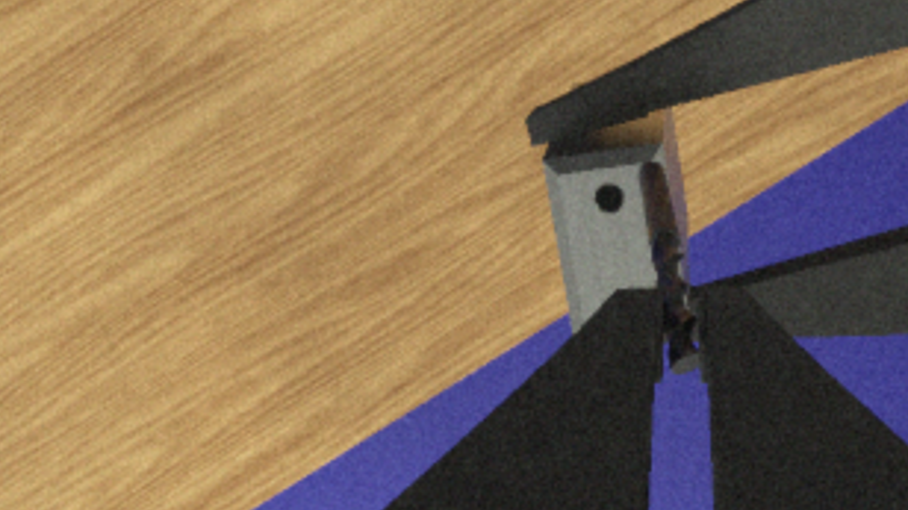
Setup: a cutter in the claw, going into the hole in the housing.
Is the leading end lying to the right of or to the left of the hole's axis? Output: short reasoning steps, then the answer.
Leading end at (651, 173), hole at (609, 198)
Gap along the axis ≈ 3.3 mm
Pushed straight in, it lands at (652, 167)
Its miss has a component of 43.4 px to the right
Scale that way ≈ 7.2 px/mm
Offset = 43.4 / 7.2 = 6.0 mm
Answer: right
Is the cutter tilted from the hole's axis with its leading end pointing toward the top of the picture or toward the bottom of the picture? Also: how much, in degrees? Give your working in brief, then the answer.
Leading end at (651, 173)
50 mm back along its center line: (679, 316)
If it were straight, that would be at (642, 292)
The difference has a component of 25.3 px toward the bottom of the picture
At about 9.13 px/mm, that's 25.3 / 9.13 = 2.8 mm
Its back end leans asin(2.8 / 50) = 3° that way, so its leading end points toward the top of the picture
Answer: up, 3°
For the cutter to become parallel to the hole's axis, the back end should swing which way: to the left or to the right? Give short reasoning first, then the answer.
Leading end at (651, 173)
50 mm back along its center line: (679, 316)
If it were straight, that would be at (642, 292)
The difference has a component of 36.6 px to the right
At about 9.68 px/mm, that's 36.6 / 9.68 = 3.8 mm
Its back end leans asin(3.8 / 50) = 4° that way, so its leading end points to the left
Answer: left
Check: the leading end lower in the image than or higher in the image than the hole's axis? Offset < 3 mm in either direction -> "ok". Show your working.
Leading end at (651, 173), hole at (609, 198)
Gap along the axis ≈ 3.3 mm
Pushed straight in, it lands at (652, 167)
Its miss has a component of 30.3 px toward the top of the picture
Scale that way ≈ 6.94 px/mm
Offset = 30.3 / 6.94 = 4.4 mm
Answer: higher
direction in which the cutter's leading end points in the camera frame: [-0.13, -0.31, 0.94]
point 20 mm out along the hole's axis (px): (601, 240)
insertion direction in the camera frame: [-0.05, -0.26, 0.96]
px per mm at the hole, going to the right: 7.2
